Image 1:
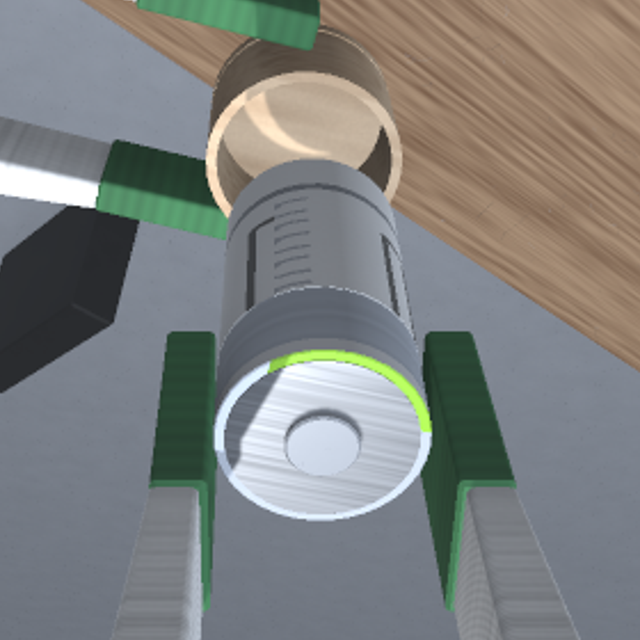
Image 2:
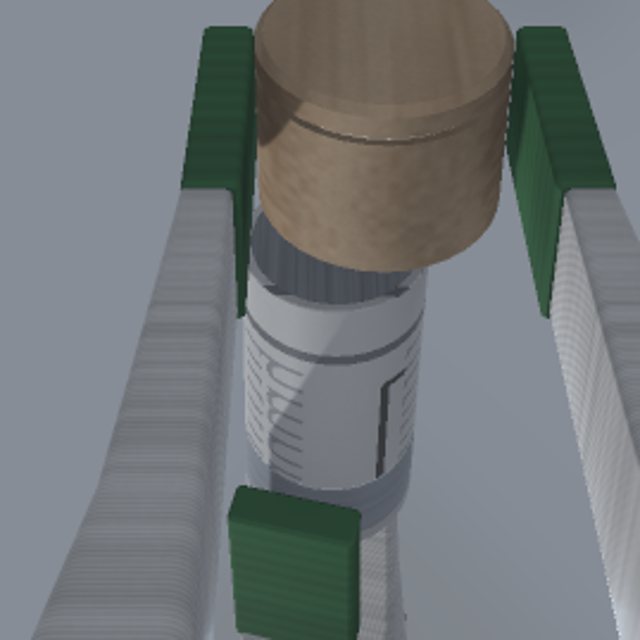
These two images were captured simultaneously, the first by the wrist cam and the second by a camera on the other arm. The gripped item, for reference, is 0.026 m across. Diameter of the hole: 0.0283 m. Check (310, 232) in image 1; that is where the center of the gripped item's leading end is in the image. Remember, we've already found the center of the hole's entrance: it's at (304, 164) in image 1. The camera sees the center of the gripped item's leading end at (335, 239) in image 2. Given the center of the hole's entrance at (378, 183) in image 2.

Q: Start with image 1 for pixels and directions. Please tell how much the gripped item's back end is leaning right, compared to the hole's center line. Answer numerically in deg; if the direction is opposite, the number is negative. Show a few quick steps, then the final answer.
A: Tip at (310, 232)
50 mm back along its center line: (322, 441)
If it were straight, that would be at (325, 435)
The difference has a component of 3.6 px left
At about 8.45 px/mm, that's 3.6 / 8.45 = 0.4 mm
Its back end leans asin(0.4 / 50) = 0° that way
So: 0
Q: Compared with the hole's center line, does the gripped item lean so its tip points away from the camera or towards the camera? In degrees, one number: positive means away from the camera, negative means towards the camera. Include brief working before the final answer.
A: If it were straight, the gripped item would be seen about 29° from end-on
It's seen about 30° from end-on
Its back end leans 30 - 29 = 1° away from the camera, so its tip points towards the camera
So: -1
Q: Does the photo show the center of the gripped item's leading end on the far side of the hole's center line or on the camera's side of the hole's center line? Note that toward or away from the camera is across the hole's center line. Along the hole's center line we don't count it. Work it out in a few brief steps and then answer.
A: Image 1: tip at (310, 232), hole at (304, 164)
Image 2: tip at (335, 239), hole at (378, 183)
Let g be the gap along the axis, d the offset away from image 1's camera, and s the offset to the right in image 1
s ≈ 0.3 mm
In image 1 it looks 10.6 mm out along the axis: 0.43 g + 0.9 d = 10.6
In image 2 it looks 7.8 mm out along the axis: 0.75 g - 0.17 d - 0.64 s = 7.8
Solving: g = 12.0 mm, d = 6.0 mm
So: far side
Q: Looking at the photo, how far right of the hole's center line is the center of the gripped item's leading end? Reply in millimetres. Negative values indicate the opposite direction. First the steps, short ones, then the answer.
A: Tip at (310, 232), hole at (304, 164)
Gap along the axis ≈ 12.1 mm
Pushed straight in, it lands at (308, 197)
Its miss has a component of 2.0 px right
Scale that way ≈ 6.16 px/mm
Offset = 2.0 / 6.16 = 0.3 mm
So: 0.3
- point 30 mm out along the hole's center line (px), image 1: (310, 257)
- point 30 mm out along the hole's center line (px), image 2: (373, 341)
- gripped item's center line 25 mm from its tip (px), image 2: (331, 363)
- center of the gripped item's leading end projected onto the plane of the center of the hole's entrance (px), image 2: (336, 172)
